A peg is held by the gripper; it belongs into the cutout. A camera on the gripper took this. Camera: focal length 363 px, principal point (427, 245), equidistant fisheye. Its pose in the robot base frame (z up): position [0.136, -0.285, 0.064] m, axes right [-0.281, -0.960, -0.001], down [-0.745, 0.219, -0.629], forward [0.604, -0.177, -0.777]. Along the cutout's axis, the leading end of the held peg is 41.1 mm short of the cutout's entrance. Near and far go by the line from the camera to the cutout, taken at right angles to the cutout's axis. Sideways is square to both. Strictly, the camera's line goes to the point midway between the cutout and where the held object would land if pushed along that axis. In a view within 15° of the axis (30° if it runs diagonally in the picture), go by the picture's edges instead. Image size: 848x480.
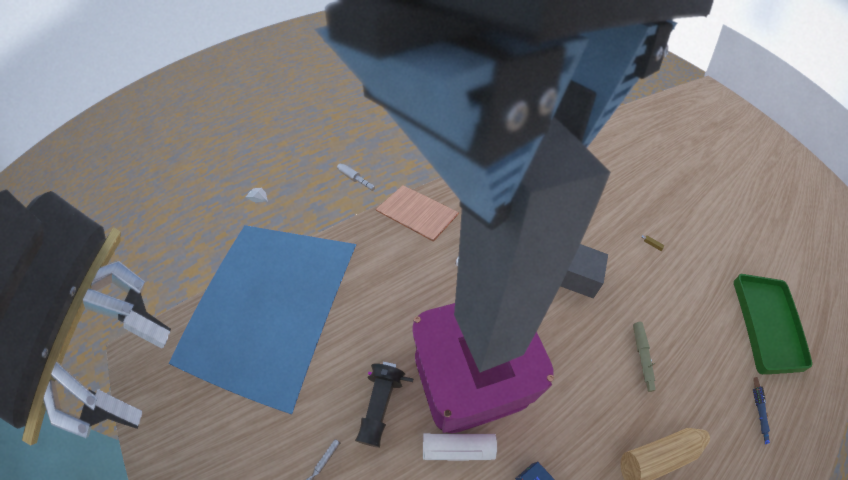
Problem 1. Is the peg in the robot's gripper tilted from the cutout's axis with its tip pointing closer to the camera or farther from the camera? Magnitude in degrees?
farther, 1°
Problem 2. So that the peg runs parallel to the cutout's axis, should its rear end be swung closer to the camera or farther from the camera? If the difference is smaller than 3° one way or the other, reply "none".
none
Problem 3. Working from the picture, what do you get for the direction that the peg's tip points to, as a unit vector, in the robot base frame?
[0.00, -0.03, -1.00]
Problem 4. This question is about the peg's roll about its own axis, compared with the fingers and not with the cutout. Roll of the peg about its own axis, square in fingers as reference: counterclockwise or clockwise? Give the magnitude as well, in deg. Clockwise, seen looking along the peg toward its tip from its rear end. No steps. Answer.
clockwise, 22°
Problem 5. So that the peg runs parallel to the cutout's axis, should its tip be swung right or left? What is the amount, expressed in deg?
left, 1°
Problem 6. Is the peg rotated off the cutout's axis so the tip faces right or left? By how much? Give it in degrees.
right, 1°
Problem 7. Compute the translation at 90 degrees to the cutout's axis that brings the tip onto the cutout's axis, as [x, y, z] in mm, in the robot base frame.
[1.4, -5.6, 0.0]
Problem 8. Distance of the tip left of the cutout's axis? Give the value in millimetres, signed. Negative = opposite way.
3.5
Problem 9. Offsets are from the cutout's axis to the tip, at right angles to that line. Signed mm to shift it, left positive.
-3.5 mm
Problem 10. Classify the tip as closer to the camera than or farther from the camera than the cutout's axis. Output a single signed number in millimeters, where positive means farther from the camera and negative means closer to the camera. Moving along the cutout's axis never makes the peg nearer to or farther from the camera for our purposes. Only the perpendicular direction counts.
-4.7
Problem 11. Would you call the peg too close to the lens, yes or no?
Yes
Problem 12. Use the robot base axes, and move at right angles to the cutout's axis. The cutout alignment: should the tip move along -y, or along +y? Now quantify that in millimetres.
-y, 5.6 mm
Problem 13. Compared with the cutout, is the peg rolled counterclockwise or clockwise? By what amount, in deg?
counterclockwise, 3°
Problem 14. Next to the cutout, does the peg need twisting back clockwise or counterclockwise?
clockwise
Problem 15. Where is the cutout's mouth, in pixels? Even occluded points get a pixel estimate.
(486, 357)
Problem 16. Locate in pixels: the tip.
(488, 334)
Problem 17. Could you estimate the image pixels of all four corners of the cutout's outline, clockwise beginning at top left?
(457, 338), (494, 327), (515, 376), (476, 389)
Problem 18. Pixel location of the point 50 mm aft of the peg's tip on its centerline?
(501, 286)
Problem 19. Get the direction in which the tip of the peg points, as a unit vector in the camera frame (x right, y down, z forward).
[0.02, 0.62, 0.78]
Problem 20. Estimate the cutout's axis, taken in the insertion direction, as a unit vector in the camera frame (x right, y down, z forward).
[0.00, 0.63, 0.78]
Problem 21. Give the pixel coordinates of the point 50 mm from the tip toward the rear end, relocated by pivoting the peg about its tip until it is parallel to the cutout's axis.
(504, 285)
